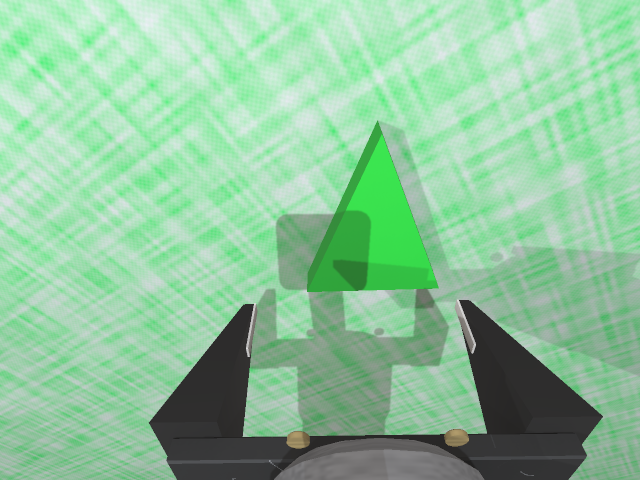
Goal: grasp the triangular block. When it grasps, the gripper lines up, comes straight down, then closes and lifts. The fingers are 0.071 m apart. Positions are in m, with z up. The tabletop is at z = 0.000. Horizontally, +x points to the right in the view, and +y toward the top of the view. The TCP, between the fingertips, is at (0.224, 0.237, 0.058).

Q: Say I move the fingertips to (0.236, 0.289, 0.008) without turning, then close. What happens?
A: The fingers miss it, and close on air.
